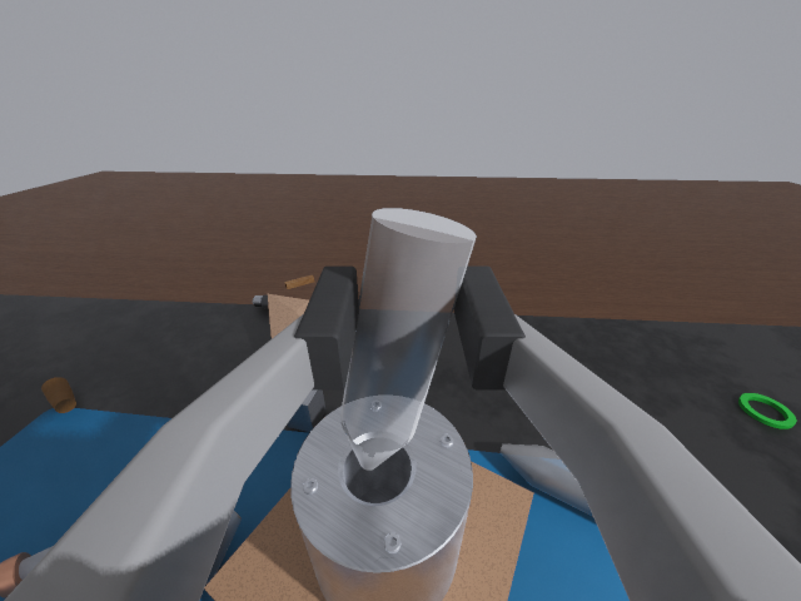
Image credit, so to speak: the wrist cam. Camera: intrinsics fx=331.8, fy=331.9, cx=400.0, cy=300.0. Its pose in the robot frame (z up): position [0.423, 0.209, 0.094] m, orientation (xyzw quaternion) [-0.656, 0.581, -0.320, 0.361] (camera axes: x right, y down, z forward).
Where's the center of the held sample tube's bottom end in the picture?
x=368, y=462
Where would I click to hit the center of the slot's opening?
x=377, y=464
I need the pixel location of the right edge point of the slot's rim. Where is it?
x=411, y=460
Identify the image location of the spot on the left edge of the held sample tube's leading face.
x=359, y=462
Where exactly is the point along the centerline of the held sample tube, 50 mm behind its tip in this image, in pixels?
x=390, y=368
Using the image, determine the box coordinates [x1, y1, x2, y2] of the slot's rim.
[342, 435, 411, 500]
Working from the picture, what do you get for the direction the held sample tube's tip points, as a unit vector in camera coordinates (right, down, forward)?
[-0.20, 0.87, 0.46]
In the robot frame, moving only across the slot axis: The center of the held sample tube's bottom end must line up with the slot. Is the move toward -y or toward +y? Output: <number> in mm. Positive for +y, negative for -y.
-3.0
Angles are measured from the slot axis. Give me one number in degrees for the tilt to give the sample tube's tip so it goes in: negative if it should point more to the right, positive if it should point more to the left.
-12°
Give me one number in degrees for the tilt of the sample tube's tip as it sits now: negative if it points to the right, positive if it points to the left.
+12°
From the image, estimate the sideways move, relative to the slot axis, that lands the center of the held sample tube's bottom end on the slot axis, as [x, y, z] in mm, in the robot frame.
[2.5, -3.0, 0.0]
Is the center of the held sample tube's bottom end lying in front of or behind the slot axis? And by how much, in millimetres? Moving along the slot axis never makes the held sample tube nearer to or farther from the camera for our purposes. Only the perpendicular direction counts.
In front, 1.6 mm
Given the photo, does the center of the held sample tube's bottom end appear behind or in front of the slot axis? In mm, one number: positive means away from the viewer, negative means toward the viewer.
-1.6
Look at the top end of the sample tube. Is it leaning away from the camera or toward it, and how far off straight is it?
Away from the camera, 3 degrees
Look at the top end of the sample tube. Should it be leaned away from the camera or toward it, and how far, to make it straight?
Toward the camera, 3 degrees
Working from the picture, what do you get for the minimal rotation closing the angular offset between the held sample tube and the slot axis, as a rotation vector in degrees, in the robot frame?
[-11, -6, 0]
